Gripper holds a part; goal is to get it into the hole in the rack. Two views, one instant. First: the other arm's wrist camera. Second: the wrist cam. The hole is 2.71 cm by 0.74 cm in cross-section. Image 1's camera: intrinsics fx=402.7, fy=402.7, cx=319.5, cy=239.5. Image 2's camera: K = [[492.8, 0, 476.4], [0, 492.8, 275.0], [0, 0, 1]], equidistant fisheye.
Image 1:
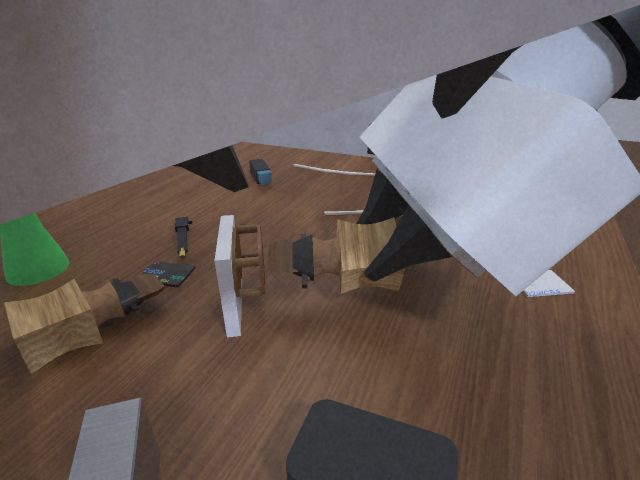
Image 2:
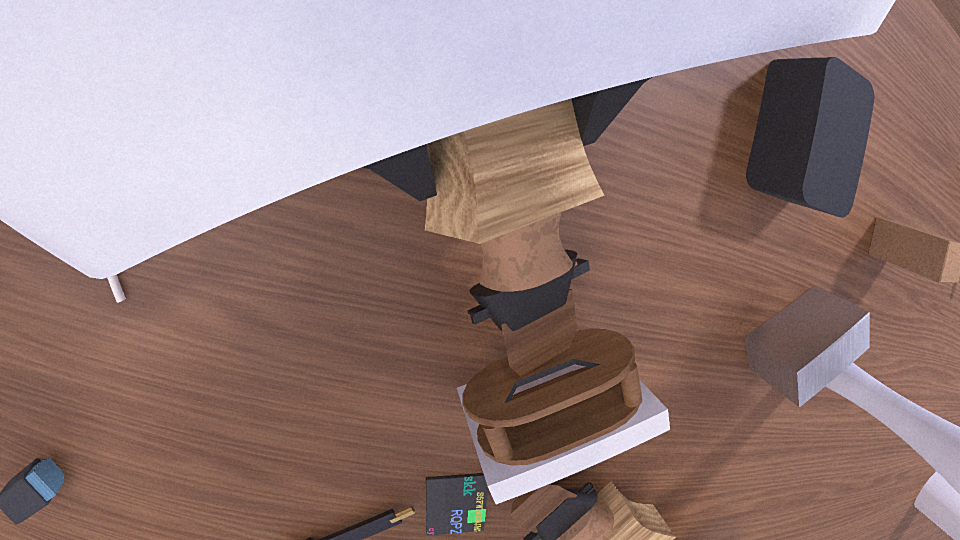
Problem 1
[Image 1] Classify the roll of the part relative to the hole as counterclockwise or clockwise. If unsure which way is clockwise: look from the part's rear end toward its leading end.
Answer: counterclockwise

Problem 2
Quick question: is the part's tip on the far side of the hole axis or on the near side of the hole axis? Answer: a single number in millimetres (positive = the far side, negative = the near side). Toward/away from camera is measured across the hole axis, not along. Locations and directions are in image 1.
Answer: 2.2

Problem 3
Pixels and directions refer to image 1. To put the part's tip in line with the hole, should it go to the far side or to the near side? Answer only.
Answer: near side

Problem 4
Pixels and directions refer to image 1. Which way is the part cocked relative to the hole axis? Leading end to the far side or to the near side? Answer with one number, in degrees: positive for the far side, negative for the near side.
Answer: 5

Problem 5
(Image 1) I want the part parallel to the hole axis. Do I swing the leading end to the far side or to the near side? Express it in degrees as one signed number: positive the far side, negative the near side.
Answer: -5

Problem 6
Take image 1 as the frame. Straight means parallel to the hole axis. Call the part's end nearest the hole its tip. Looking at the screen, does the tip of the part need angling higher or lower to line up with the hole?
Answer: Lower

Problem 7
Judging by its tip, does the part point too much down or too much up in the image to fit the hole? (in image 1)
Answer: up
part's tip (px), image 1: [268, 258]
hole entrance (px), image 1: [262, 253]
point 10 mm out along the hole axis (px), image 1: [280, 251]
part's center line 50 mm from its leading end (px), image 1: [354, 255]
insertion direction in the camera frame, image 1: [-0.99, 0.08, -0.13]
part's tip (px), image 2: [541, 359]
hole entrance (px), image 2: [548, 377]
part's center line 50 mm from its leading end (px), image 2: [508, 175]
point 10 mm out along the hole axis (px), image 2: [539, 345]
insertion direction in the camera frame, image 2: [0.30, 0.89, 0.35]
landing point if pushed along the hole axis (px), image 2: [543, 369]
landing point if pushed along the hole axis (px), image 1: [263, 259]

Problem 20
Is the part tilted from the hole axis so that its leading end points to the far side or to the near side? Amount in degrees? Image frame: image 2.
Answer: near side, 1°
